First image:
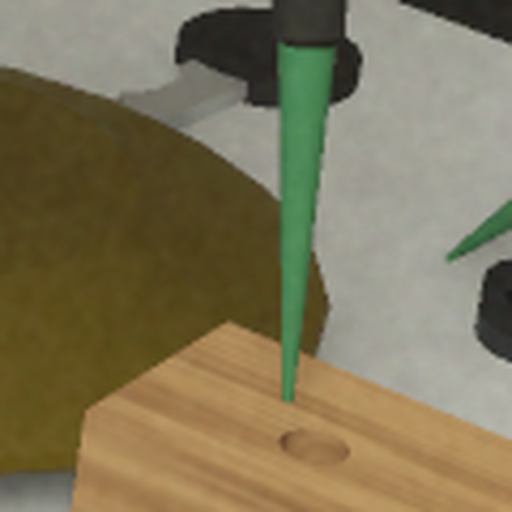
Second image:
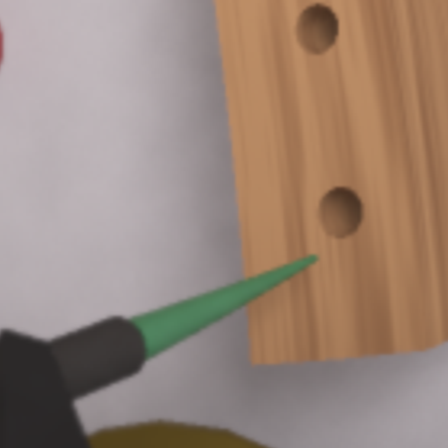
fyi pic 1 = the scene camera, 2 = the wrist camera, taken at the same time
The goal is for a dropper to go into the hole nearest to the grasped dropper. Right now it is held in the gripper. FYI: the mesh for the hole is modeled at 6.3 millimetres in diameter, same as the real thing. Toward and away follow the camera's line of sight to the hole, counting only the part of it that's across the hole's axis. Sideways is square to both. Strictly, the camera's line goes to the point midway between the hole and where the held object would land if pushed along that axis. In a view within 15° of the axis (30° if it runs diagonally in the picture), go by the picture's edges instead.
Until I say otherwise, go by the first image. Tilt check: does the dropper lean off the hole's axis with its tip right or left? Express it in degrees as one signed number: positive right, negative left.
6.2
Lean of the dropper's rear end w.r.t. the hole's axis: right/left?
Left
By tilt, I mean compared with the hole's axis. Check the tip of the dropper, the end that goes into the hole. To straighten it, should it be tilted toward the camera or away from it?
Away from it
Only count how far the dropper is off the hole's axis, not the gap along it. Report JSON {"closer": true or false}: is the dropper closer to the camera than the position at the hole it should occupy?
{"closer": false}
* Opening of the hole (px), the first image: [314, 447]
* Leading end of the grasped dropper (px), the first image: [287, 400]
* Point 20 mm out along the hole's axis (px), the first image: [349, 243]
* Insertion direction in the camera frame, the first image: [-0.12, 0.93, 0.36]
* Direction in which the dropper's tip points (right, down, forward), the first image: [-0.04, 0.98, 0.18]
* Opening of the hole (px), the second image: [340, 212]
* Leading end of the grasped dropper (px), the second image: [314, 257]
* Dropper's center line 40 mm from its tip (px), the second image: [74, 365]
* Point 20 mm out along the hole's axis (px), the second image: [250, 225]
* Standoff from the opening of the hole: 1.3 mm
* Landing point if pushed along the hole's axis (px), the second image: [320, 256]
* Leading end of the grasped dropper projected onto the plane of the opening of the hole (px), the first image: [285, 413]
